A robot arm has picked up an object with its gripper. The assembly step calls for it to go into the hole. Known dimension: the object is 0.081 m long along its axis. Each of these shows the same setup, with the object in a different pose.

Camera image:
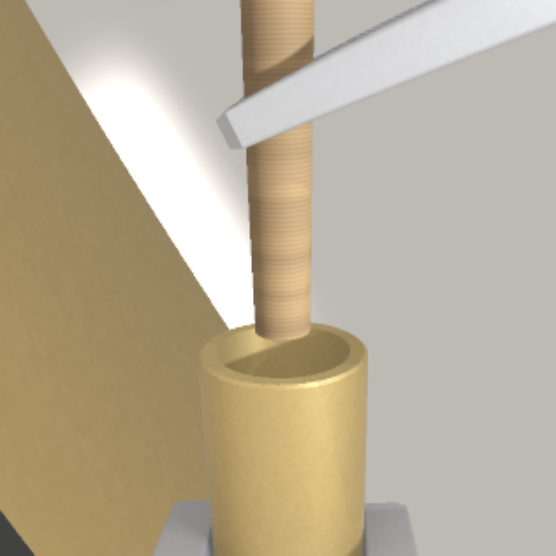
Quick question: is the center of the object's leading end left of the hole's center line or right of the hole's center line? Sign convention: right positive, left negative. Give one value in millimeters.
0.0
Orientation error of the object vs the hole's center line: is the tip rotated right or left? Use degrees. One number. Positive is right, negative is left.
0
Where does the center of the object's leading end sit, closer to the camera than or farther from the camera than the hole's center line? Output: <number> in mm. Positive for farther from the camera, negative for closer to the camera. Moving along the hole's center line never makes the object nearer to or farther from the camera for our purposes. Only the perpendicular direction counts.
0.0

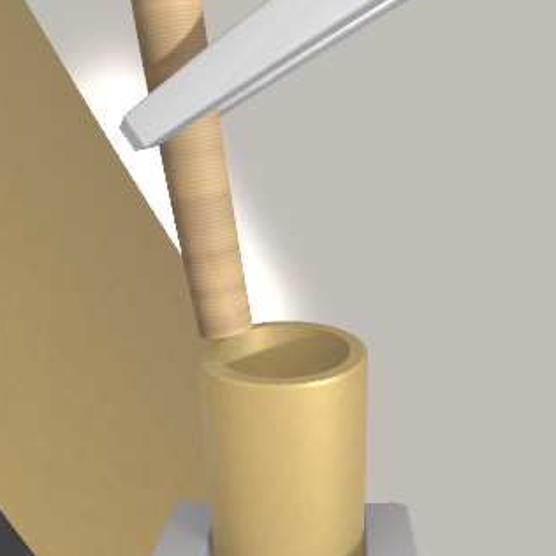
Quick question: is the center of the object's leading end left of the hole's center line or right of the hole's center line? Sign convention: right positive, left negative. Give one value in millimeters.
-7.0
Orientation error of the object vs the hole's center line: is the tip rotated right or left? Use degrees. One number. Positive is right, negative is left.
9
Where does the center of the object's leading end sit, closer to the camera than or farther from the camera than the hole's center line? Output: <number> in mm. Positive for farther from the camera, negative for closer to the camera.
1.2

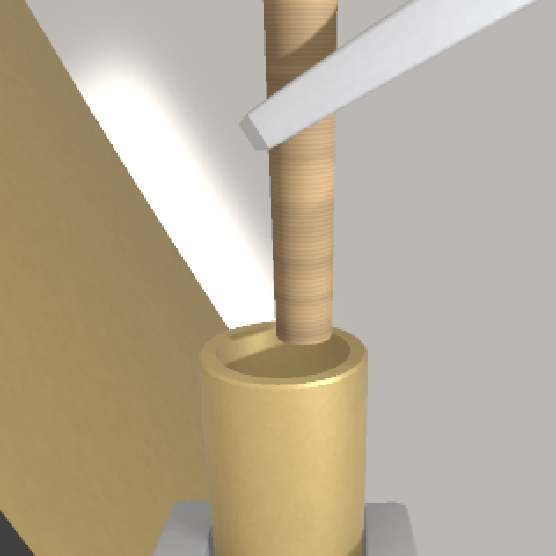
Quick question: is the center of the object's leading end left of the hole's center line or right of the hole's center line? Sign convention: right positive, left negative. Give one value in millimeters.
2.6
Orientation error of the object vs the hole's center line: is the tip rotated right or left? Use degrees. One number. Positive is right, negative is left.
0
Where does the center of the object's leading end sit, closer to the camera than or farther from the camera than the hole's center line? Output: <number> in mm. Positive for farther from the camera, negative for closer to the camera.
0.0

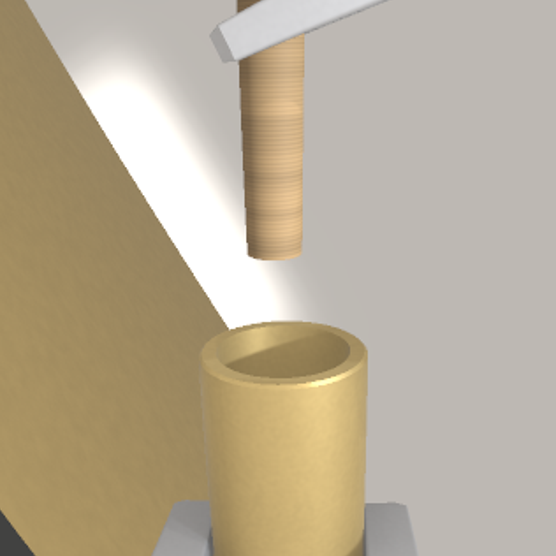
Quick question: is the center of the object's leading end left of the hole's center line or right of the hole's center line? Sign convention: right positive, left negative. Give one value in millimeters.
-0.8
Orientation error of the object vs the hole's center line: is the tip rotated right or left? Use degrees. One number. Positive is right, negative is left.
0
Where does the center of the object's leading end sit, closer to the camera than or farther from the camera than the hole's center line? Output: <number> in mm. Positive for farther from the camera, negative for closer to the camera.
3.4

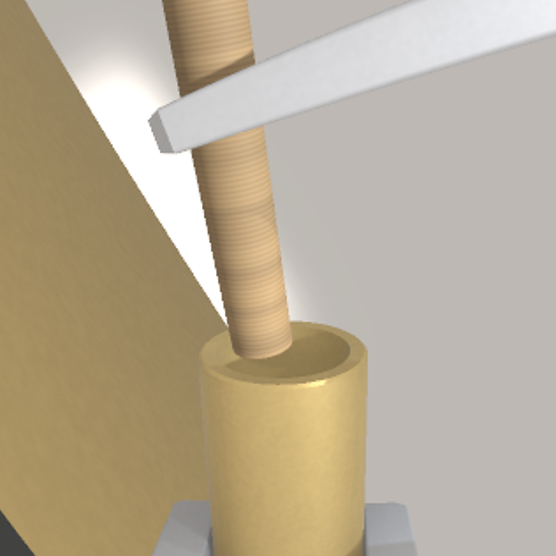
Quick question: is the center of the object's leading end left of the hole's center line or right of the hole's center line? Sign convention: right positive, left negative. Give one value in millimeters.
-2.4
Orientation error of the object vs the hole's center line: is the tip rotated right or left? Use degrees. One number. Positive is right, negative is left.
7
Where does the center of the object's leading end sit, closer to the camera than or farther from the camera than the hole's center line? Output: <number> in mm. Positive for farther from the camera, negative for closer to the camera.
-8.6

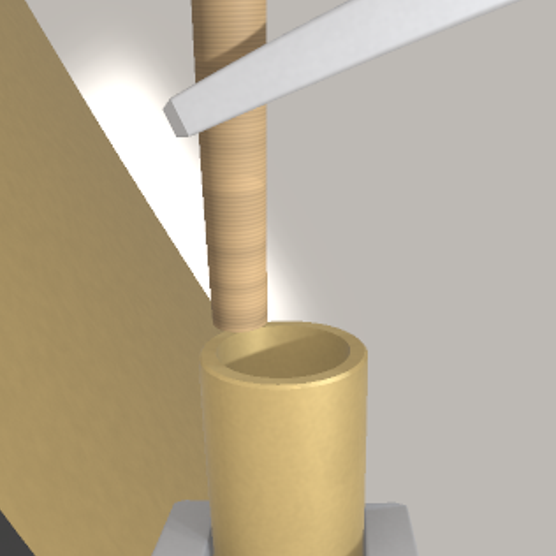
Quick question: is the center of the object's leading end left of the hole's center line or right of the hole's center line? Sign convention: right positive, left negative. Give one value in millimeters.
-5.2
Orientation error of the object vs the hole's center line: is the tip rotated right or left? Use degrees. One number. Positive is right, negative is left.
0
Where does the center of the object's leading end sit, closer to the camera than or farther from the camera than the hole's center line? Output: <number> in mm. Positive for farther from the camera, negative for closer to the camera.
0.5

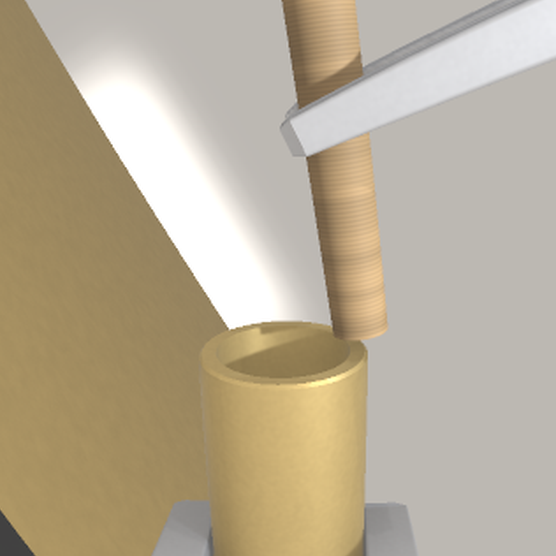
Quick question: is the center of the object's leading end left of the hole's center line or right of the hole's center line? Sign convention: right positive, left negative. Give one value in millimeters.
9.6
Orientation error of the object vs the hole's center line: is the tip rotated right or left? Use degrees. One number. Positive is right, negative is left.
7
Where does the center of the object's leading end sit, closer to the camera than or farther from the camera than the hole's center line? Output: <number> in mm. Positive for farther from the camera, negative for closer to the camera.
0.2

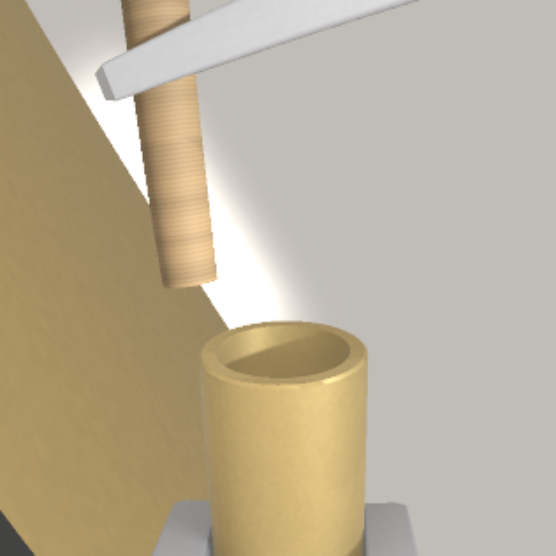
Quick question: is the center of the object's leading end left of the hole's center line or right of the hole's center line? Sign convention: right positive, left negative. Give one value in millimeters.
-11.1
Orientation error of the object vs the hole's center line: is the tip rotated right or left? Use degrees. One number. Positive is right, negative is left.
6
